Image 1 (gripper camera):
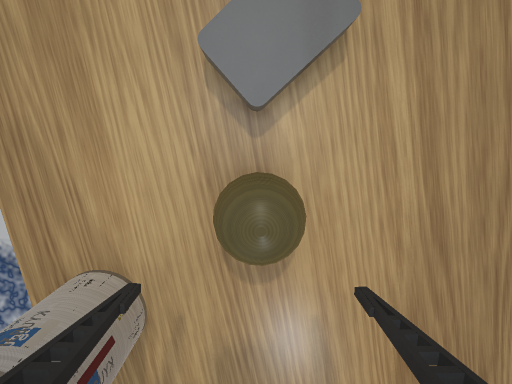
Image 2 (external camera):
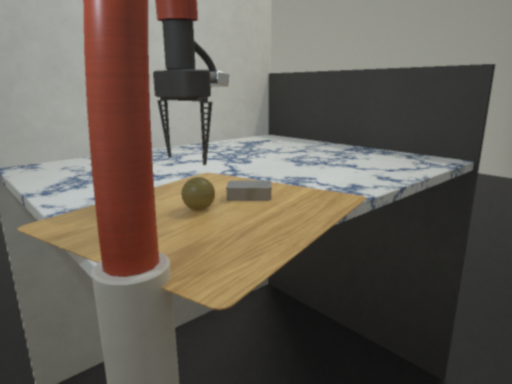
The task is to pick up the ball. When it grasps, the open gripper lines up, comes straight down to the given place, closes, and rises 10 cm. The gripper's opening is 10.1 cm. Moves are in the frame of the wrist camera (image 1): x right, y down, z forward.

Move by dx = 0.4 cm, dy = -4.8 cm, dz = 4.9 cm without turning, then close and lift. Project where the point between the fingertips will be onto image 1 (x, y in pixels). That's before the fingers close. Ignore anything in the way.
(255, 189)

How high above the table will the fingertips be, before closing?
4.0 cm

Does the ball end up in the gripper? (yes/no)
no

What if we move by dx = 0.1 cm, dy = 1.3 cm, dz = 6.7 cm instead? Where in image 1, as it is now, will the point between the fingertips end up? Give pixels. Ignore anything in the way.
(252, 274)

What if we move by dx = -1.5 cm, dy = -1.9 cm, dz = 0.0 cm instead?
(216, 248)
